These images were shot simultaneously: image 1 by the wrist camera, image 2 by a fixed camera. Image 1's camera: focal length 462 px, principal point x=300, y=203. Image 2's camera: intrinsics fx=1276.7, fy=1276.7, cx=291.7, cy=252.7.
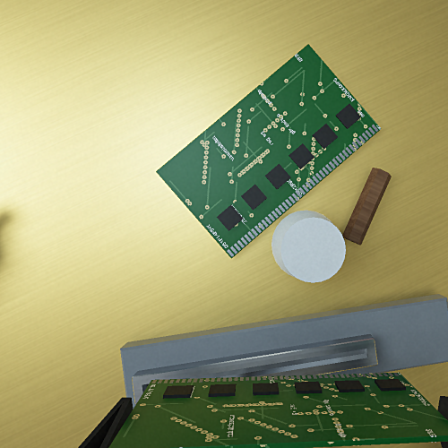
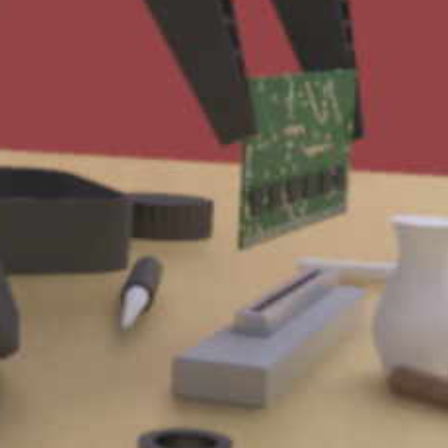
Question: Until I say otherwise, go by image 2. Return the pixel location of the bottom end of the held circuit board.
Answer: x=297, y=229
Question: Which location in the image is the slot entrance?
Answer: x=291, y=288
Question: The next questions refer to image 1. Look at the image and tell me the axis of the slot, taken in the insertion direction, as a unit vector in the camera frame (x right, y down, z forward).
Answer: [-0.06, 0.03, 1.00]
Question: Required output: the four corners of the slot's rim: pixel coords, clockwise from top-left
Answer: x=142, y=384, x=366, y=348, x=367, y=357, x=143, y=394
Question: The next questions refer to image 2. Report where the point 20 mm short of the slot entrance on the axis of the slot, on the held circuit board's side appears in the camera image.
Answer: x=295, y=229
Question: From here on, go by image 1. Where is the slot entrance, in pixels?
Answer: x=256, y=371
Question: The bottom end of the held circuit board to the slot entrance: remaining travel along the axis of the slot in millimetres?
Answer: 21 mm
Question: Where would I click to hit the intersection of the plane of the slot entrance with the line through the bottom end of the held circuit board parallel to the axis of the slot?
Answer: x=278, y=360
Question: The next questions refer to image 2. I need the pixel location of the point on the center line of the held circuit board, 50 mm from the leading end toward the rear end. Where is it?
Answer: x=306, y=76
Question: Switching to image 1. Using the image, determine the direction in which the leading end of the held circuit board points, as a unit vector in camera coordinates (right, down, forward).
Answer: [-0.11, 0.04, 0.99]
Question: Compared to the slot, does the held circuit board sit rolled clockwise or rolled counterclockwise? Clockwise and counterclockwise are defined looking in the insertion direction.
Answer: Clockwise
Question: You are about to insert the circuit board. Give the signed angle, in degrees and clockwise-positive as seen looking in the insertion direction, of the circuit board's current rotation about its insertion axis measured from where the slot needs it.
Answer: +8°
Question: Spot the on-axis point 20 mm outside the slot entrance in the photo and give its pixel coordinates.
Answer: x=255, y=389
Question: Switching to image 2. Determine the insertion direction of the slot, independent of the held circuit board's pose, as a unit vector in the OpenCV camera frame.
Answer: [-0.06, 0.99, 0.15]
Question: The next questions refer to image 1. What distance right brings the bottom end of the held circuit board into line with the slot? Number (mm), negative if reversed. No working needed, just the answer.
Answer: -9
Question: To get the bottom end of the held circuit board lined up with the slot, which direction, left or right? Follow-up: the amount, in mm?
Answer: Left, 9 mm
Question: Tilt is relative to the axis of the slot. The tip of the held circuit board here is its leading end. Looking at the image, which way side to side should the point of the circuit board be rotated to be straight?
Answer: Right
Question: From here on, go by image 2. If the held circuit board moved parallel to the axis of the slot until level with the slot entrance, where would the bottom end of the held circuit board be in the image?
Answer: x=293, y=293
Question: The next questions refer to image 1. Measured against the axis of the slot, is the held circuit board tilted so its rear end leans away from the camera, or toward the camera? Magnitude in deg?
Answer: 0 degrees
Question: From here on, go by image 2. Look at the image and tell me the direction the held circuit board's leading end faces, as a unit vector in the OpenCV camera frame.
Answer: [-0.05, 0.98, 0.19]
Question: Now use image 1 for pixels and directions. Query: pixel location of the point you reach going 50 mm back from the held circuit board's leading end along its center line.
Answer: x=291, y=444
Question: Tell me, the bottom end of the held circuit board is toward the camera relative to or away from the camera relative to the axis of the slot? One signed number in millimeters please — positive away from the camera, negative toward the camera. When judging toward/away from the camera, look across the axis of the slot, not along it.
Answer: -4
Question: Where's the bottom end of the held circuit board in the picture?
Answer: x=279, y=378
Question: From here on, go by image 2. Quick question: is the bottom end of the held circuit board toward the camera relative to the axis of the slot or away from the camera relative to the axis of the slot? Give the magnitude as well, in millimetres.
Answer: Toward, 10 mm
